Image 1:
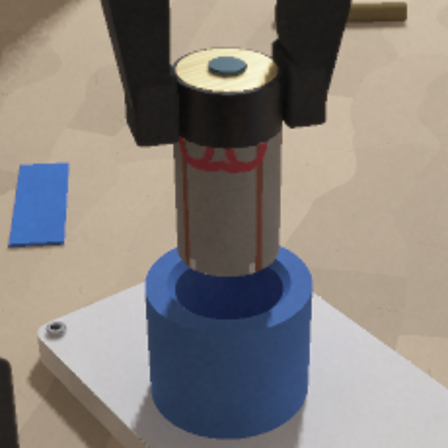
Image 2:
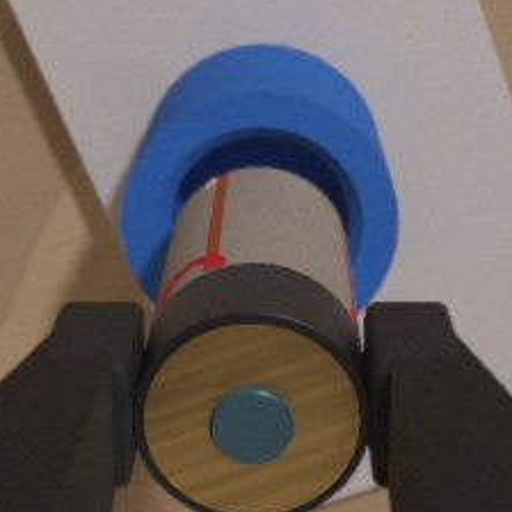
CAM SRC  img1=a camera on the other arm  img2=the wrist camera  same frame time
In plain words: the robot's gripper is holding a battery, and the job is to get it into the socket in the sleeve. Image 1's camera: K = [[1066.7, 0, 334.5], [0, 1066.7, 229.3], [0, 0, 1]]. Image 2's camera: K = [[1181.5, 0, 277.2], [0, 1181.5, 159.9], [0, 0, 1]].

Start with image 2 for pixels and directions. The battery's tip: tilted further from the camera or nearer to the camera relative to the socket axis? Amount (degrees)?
Nearer, 0.1°
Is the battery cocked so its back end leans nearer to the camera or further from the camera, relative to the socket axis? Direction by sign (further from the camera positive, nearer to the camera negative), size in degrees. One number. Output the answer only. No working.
0.1
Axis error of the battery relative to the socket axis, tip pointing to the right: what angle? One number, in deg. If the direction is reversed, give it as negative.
0.0
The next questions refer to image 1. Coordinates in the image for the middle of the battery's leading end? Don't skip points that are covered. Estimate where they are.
x=228, y=248
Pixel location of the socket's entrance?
x=229, y=281
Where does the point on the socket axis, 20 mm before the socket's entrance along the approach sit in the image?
x=228, y=216
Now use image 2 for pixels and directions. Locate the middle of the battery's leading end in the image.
x=258, y=249
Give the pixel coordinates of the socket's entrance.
x=260, y=226
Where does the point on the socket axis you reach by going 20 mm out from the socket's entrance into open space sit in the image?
x=258, y=276
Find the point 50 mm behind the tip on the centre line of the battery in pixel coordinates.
x=251, y=422
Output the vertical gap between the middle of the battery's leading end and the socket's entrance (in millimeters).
10 mm
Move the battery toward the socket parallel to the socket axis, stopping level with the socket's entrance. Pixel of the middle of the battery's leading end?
x=259, y=225
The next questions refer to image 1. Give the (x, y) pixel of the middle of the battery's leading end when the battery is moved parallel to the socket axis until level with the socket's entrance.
x=228, y=281
